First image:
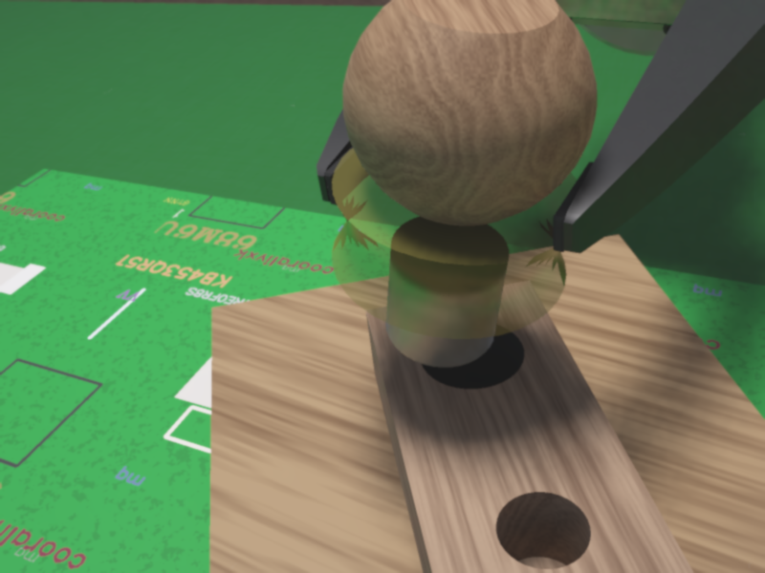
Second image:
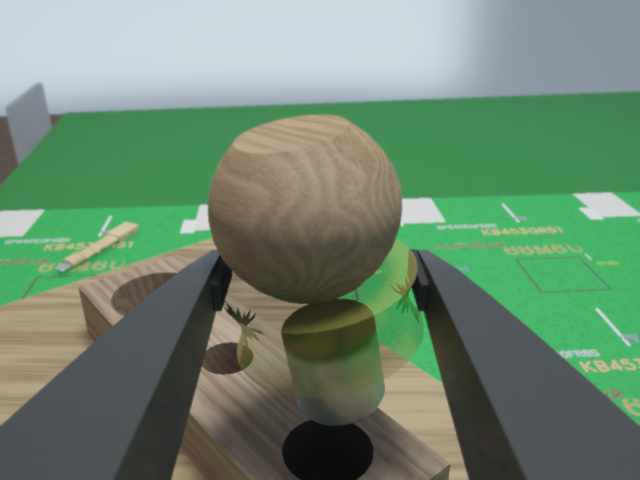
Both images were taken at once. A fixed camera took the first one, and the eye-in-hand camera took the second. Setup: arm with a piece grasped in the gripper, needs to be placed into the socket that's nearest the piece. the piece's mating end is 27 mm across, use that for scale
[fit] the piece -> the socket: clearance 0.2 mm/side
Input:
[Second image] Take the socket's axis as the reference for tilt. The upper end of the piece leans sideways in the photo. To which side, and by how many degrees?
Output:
Left, 9.4°
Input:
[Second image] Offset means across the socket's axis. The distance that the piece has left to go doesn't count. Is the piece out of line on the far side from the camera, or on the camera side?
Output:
On the far side from the camera, 9 mm.
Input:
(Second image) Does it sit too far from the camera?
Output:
Yes.
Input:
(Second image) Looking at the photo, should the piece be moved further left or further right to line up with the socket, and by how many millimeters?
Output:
Further left, 4 mm
